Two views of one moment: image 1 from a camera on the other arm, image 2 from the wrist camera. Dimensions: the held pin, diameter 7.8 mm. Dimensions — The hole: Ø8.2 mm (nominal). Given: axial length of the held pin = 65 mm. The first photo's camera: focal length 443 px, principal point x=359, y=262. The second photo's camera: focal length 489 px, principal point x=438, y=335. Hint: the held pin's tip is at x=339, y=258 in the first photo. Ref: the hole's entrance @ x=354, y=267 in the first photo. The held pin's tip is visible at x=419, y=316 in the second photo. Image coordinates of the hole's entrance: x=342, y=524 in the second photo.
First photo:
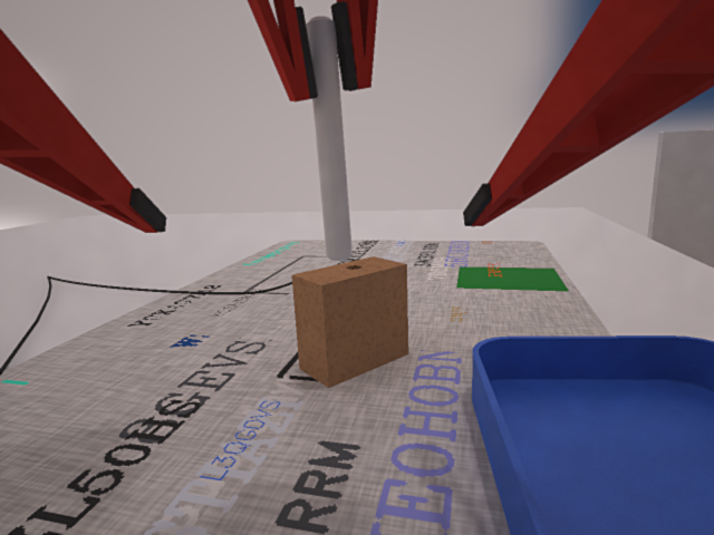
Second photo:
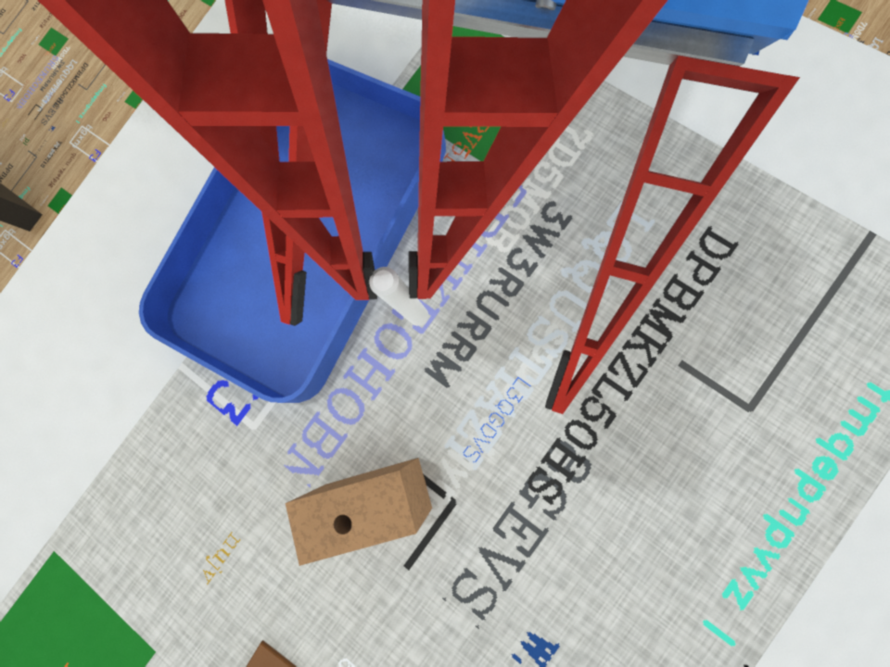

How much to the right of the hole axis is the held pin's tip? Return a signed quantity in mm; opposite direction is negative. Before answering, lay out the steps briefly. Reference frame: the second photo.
Tip at x=419, y=316, hole at x=342, y=524
Gap along the axis ≈ 26.2 mm
Pushed straight in, it lands at x=428, y=326
Its miss has a component of 83.0 px right
Scale that way ≈ 2.25 px/mm
Offset = 83.0 / 2.25 = 36.9 mm
Final answer: 36.9
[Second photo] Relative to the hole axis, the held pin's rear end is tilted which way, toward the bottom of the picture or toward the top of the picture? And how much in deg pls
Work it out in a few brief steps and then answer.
Tip at x=419, y=316
50 mm back along its center line: x=394, y=291
If it were straight, that would be at x=391, y=286
The difference has a component of 5.2 px toward the bottom of the picture
At about 3.38 px/mm, that's 5.2 / 3.38 = 1.5 mm
Its rear end leans asin(1.5 / 50) = 2° that way, so its tip points toward the top of the picture
Final answer: 2° down
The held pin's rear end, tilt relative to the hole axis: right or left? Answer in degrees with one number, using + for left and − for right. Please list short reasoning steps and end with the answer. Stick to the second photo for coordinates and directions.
Tip at x=419, y=316
50 mm back along its center line: x=394, y=291
If it were straight, that would be at x=391, y=286
The difference has a component of 2.8 px right
At about 3.4 px/mm, that's 2.8 / 3.4 = 0.8 mm
Its rear end leans asin(0.8 / 50) = 1° that way, so its tip points left
Final answer: -1
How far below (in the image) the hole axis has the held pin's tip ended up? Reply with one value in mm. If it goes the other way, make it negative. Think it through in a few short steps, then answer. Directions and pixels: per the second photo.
Tip at x=419, y=316, hole at x=342, y=524
Gap along the axis ≈ 26.2 mm
Pushed straight in, it lands at x=428, y=326
Its miss has a component of 198.4 px toward the top of the picture
Scale that way ≈ 2.33 px/mm
Offset = 198.4 / 2.33 = 85.2 mm
Final answer: -85.2
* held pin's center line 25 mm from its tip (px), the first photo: x=332, y=172
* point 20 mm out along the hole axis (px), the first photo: x=352, y=228
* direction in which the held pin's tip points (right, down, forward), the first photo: [0.07, 0.97, 0.21]
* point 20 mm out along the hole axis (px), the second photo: x=326, y=537
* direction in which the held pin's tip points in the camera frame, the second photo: [0.10, 0.10, 0.99]
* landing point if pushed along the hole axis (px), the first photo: x=344, y=341
